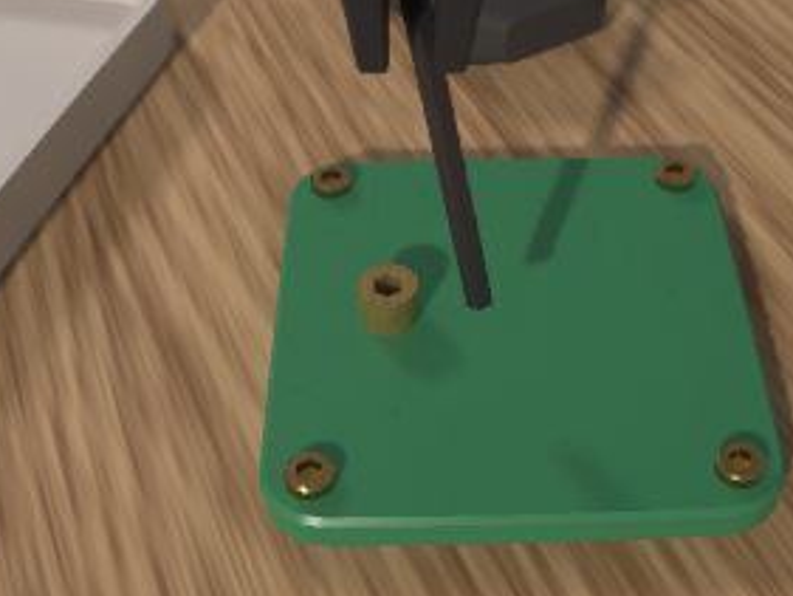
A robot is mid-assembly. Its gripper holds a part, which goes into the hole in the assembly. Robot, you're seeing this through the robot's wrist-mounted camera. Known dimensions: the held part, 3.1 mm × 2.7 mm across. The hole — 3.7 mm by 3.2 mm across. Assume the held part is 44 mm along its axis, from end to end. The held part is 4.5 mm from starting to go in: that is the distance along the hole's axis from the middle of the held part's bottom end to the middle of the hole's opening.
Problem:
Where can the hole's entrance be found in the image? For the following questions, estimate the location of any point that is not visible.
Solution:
(387, 284)
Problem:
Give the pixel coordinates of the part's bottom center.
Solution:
(479, 302)
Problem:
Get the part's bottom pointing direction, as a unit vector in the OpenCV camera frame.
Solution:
[0.19, 0.77, 0.61]
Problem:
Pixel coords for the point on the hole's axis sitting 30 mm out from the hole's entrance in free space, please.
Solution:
(375, 60)
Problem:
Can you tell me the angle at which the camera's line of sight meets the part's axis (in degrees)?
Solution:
49 deg
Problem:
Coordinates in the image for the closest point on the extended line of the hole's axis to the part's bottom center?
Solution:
(386, 255)
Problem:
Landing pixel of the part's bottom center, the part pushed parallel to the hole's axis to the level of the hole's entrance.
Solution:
(479, 331)
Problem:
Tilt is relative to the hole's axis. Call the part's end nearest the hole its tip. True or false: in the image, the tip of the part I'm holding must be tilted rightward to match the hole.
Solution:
False
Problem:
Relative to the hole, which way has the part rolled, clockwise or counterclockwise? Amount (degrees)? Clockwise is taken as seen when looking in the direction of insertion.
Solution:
Can't tell exactly from this view: somewhere between 20 deg clockwise and 15 deg counterclockwise. A closer look or another angle would help.
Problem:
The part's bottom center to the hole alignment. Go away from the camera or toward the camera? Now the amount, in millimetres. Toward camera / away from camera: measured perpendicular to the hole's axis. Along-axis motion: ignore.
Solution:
Away, 7.7 mm
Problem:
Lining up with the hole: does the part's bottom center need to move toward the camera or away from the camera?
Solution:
Away
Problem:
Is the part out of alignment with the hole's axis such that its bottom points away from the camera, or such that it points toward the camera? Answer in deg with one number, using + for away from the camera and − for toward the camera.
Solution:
-3
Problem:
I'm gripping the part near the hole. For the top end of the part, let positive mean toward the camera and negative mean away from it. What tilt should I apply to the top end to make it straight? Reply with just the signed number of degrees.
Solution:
3
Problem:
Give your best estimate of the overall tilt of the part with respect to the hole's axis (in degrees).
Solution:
10 deg
